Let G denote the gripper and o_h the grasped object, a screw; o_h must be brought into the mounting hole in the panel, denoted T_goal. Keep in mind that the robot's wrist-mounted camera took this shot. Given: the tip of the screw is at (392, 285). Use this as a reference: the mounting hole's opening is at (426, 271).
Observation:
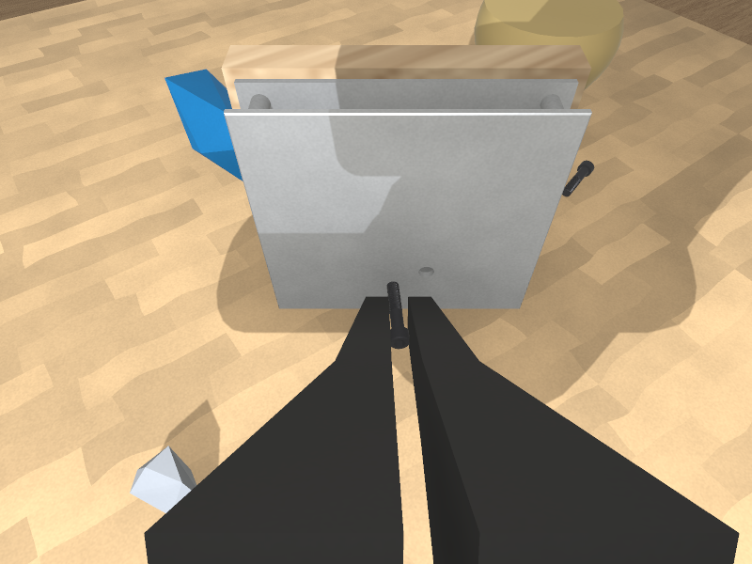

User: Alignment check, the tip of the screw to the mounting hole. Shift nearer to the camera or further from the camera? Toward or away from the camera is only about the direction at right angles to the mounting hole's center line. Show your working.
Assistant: Tip at (392, 285), mounting hole at (426, 271)
Gap along the axis ≈ 2.5 mm
Pushed straight in, it lands at (392, 279)
Its miss has a component of 5.9 px further from the camera
Scale that way ≈ 1.97 px/mm
Offset = 5.9 / 1.97 = 3.0 mm
Answer: nearer
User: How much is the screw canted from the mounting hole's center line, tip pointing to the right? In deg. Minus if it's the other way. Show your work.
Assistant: Tip at (392, 285)
20 mm back along its center line: (398, 336)
If it were straight, that would be at (393, 338)
The difference has a component of 5.6 px to the right
At about 3.4 px/mm, that's 5.6 / 3.4 = 1.6 mm
Its back end leans asin(1.6 / 20) = 5° that way, so its tip points to the left
Answer: -5
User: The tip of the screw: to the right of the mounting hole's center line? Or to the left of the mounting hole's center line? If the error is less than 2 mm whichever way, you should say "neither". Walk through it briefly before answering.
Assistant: Tip at (392, 285), mounting hole at (426, 271)
Gap along the axis ≈ 2.5 mm
Pushed straight in, it lands at (392, 279)
Its miss has a component of 34.0 px to the left
Scale that way ≈ 3.12 px/mm
Offset = 34.0 / 3.12 = 10.9 mm
Answer: left
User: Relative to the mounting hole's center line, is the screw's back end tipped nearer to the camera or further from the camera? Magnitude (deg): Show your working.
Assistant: If it were straight, the screw would be seen about 52° from end-on
It's seen about 49° from end-on
Its back end leans 52 - 49 = 3° nearer to the camera, so its tip points further from the camera
Answer: nearer, 3°
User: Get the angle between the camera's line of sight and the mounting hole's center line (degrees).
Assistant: 51°
